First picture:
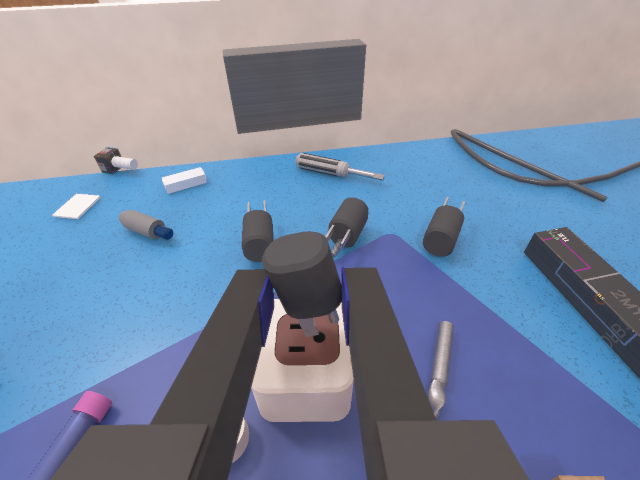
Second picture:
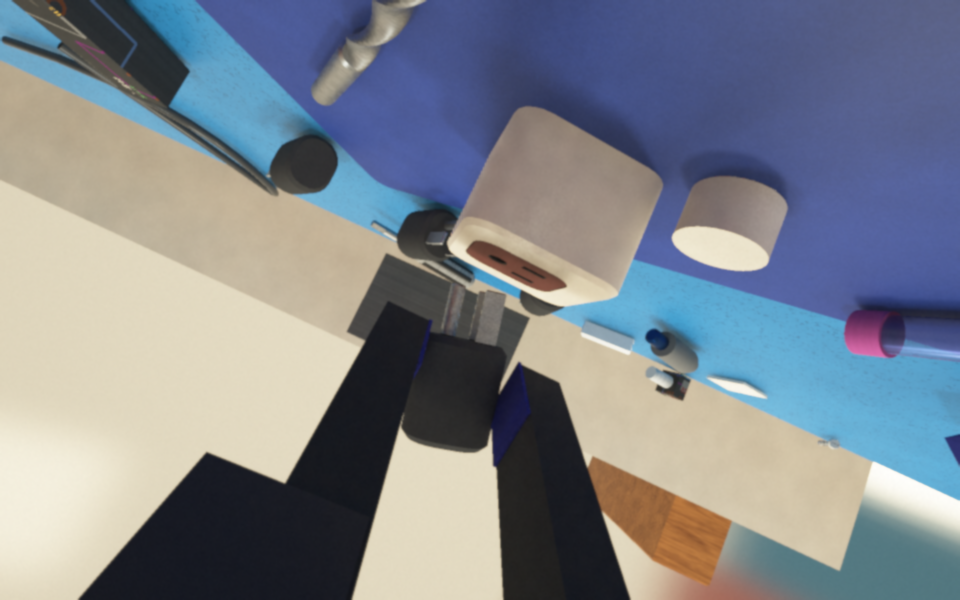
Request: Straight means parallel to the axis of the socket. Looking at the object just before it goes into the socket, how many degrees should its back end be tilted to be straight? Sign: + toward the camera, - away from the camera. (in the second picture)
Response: +6°
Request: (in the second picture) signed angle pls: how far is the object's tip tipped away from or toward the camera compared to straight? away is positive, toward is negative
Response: -6°
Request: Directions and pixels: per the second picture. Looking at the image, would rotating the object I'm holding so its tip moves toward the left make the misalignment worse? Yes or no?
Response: Yes
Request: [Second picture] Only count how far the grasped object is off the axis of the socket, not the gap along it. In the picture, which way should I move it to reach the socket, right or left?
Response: right
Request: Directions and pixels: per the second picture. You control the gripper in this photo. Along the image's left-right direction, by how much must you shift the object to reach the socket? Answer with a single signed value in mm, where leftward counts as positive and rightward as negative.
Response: -8 mm
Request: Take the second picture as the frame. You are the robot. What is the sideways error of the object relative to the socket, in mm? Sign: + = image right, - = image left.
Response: -8 mm
